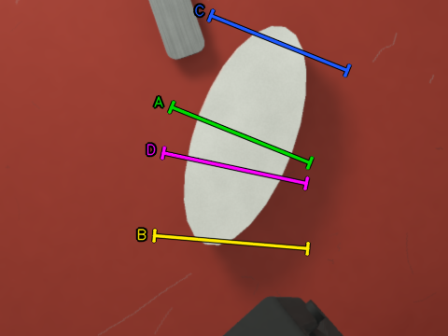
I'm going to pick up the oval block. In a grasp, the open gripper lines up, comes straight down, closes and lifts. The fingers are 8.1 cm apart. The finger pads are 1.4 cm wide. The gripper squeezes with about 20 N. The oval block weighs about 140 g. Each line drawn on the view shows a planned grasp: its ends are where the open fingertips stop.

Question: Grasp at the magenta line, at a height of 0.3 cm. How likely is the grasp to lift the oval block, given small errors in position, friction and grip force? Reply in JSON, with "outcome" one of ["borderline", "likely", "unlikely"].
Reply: {"outcome": "likely"}
